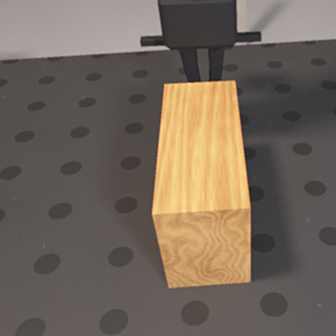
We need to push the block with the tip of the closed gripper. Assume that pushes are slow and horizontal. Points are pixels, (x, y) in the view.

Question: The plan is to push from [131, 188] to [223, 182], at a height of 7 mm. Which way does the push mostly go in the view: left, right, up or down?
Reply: right

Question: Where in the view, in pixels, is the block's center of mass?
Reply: [204, 176]

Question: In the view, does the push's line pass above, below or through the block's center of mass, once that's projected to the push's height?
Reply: Above it

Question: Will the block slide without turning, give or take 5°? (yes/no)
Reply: no
